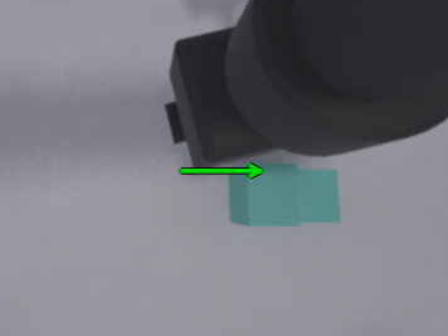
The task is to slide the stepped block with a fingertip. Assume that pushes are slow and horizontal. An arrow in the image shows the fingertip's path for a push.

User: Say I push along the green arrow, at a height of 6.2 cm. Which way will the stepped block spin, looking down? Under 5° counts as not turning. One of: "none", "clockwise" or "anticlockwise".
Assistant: clockwise

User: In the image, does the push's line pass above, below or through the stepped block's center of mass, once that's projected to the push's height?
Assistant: Above it

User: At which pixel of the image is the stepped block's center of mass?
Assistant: (270, 195)

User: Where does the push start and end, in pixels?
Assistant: From (181, 171) to (260, 170)
